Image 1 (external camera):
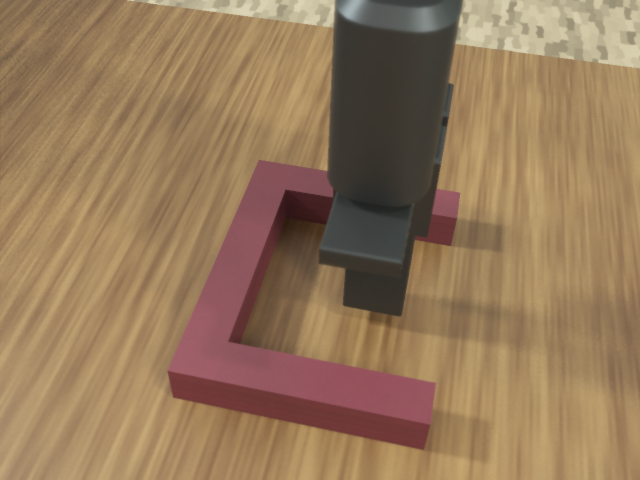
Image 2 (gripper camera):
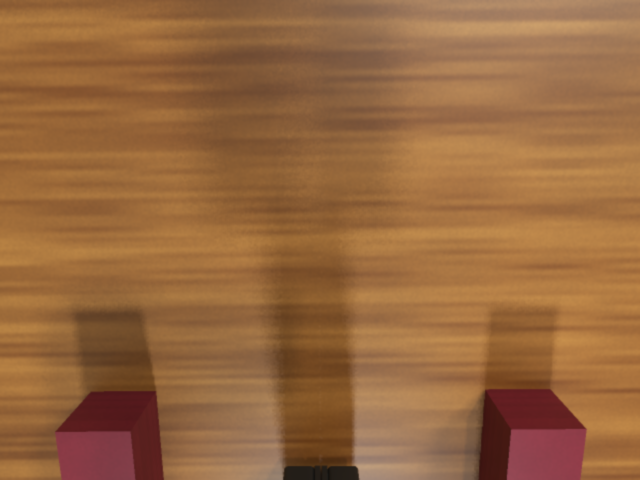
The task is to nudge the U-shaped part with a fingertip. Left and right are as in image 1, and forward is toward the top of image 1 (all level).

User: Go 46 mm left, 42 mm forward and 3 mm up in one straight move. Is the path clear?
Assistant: No.
